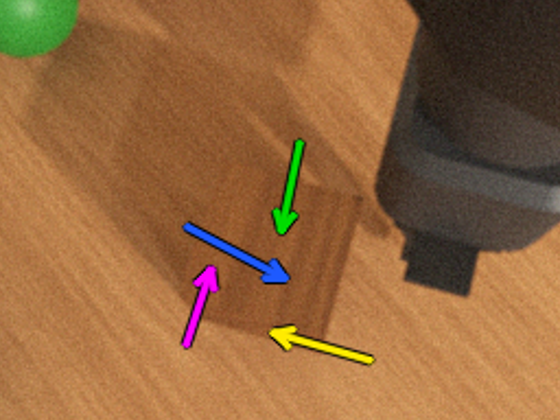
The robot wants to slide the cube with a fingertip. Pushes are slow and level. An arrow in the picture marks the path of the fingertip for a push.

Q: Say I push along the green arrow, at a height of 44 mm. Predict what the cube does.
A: It slides along with almost no turn.
